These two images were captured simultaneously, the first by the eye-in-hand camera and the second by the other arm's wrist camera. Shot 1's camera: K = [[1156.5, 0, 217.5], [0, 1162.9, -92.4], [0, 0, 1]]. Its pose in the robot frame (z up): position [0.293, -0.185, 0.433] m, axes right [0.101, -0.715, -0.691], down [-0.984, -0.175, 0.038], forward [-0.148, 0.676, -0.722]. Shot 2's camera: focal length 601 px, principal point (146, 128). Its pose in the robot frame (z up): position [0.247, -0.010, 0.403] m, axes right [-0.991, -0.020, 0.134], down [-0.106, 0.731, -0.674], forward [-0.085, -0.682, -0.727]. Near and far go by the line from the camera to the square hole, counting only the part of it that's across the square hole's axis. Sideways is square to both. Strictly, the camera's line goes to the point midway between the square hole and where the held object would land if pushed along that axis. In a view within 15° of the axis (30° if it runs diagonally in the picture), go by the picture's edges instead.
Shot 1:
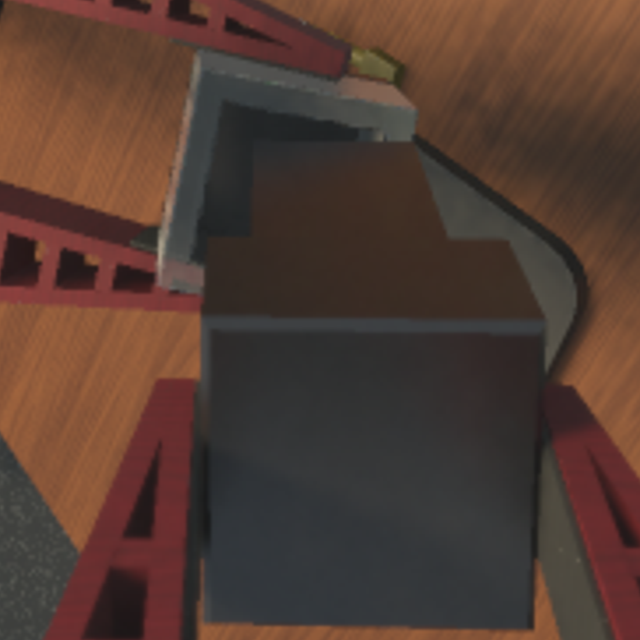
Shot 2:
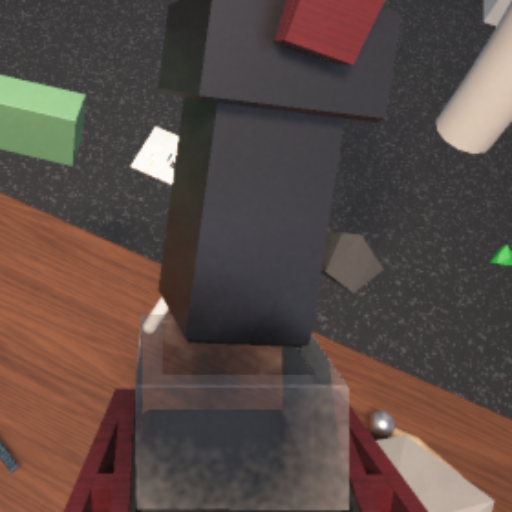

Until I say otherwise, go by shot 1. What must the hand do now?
Swing the held square piece's back end 6.8 deg to the right and 4.9 deg nearer to the camera, pivoting on its leading end. Roll it 11.9 deg clockwise, as seen from its back end. Shift the held square piece 6.0 mm to the left and 4.6 mm nearer to the camera. Then push it straight in.
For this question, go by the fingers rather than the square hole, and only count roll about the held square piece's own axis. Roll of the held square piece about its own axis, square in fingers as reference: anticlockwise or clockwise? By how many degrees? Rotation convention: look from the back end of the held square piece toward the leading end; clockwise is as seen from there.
anticlockwise, 0.4 deg
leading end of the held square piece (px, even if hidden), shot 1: (331, 214)
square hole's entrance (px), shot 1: (288, 198)
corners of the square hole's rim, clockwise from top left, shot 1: (224, 102), (385, 133), (351, 294), (191, 264)
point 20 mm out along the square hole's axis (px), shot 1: (301, 234)
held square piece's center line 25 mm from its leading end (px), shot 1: (341, 282)
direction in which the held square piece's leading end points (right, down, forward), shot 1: [0.04, -0.16, 0.99]
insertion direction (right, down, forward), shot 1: [-0.04, -0.04, 1.00]
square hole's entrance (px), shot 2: (229, 344)
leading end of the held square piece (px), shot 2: (227, 320)
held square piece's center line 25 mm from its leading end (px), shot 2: (242, 214)
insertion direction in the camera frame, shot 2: [0.01, 1.00, 0.03]
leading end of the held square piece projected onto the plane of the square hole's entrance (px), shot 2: (227, 331)
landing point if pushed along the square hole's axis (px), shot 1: (329, 209)
